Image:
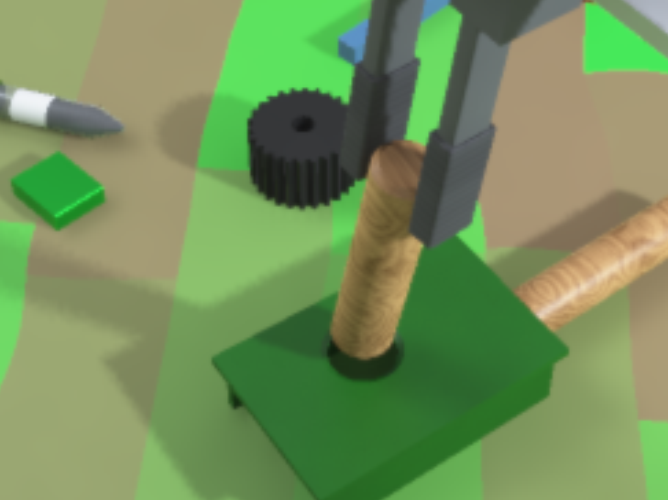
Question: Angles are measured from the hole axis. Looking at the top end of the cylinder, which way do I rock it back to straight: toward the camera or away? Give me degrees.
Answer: Away from the camera, 9.1°
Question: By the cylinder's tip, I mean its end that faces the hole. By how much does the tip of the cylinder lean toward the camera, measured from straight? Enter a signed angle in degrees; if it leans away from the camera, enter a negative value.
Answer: -9.1°
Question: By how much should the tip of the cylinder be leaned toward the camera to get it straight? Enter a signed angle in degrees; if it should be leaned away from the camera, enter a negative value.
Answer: 9.1°
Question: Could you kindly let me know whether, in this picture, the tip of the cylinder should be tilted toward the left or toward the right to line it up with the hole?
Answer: The tip should be tilted toward the right.
